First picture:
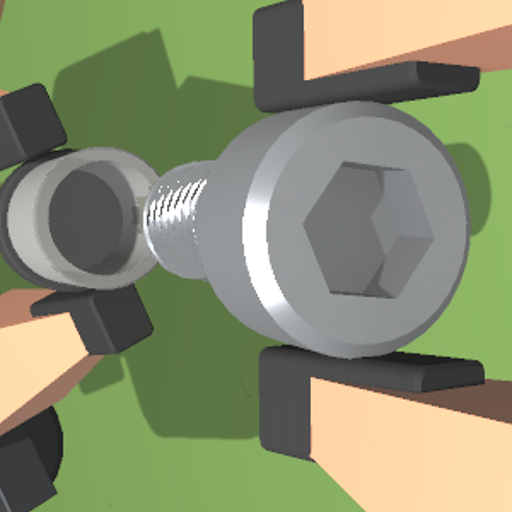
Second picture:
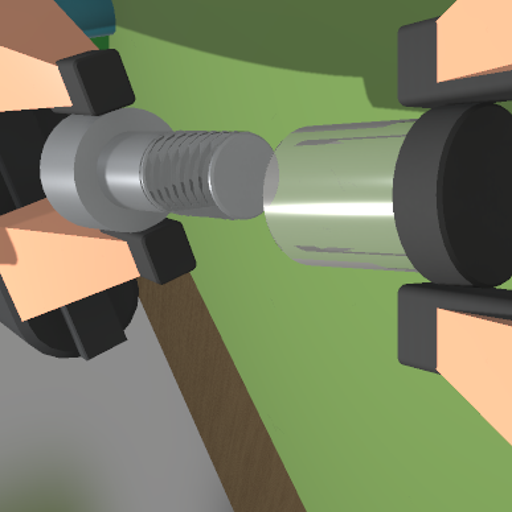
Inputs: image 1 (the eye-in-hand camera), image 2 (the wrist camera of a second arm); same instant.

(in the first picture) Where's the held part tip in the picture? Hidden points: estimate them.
(196, 219)
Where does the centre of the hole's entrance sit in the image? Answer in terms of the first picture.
(105, 217)
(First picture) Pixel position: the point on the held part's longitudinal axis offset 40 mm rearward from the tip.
(331, 228)
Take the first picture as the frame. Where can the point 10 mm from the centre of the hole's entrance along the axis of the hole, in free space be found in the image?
(122, 216)
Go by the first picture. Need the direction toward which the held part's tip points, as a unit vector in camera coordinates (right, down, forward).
[-0.42, -0.04, 0.91]
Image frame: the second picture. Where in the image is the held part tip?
(247, 176)
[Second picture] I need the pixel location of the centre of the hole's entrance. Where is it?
(313, 195)
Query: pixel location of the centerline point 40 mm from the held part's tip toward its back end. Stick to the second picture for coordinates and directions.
(116, 169)
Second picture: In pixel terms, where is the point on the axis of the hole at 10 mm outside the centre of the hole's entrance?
(268, 195)
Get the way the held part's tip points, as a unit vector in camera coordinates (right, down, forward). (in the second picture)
[0.80, 0.05, -0.60]
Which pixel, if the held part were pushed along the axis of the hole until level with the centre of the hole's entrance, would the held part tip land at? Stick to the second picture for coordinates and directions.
(341, 173)
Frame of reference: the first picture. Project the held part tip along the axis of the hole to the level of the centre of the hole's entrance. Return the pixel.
(152, 222)
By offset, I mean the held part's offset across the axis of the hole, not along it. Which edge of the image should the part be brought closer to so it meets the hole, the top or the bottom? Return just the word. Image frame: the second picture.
bottom
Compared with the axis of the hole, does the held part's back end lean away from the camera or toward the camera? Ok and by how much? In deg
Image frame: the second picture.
away, 1.2°
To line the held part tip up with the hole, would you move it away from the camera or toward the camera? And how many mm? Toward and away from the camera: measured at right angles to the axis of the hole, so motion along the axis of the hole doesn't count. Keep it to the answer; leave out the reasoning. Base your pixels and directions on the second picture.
toward, 6 mm
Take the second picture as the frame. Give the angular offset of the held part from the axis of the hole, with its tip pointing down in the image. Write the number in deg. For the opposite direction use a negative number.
2.8
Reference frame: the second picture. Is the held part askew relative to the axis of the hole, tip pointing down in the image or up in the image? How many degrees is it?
down, 2.8°
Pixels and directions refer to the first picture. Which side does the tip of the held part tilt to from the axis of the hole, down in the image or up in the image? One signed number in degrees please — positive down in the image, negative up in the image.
-2.0
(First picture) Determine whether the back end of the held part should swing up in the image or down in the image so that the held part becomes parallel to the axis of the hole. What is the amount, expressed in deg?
up, 2.0°
